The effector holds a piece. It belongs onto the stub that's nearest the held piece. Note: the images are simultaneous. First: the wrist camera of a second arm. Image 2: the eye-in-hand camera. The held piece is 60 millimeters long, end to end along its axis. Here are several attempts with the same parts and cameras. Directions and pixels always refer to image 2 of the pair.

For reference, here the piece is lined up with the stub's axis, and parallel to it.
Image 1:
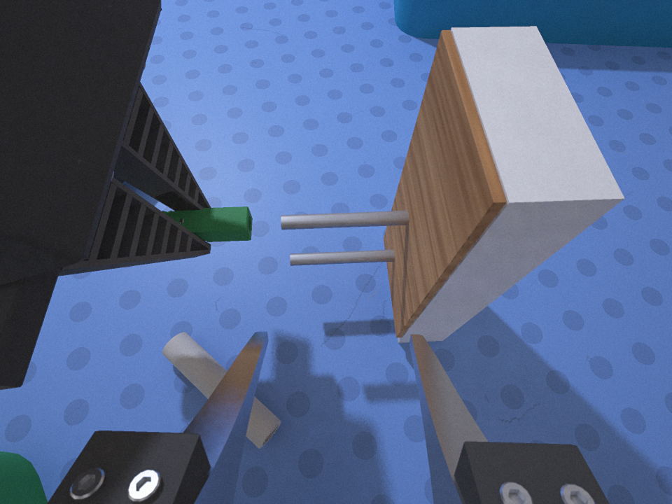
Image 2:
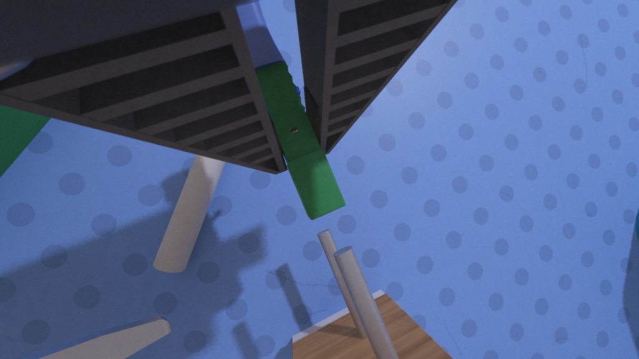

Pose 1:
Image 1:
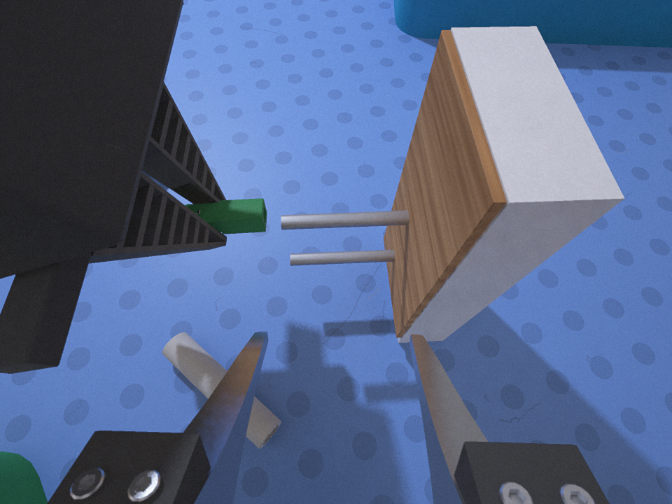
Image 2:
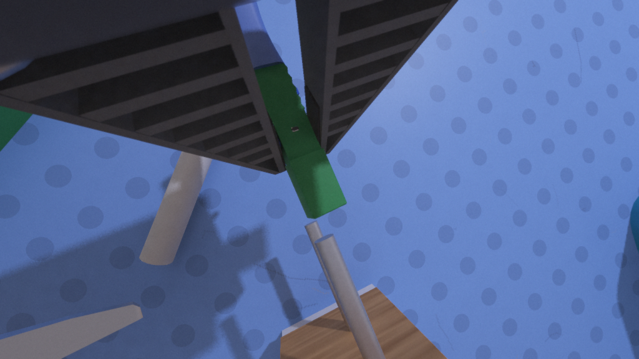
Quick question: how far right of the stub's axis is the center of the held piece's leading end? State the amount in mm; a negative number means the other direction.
3
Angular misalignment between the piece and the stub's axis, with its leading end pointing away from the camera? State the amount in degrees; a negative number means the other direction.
-1
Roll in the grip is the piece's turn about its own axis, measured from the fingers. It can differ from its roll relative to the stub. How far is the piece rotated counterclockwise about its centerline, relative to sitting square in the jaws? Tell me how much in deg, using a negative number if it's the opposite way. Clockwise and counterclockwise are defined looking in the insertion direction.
8
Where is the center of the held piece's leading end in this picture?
(326, 211)
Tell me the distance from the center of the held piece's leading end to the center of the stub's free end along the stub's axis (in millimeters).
6 mm
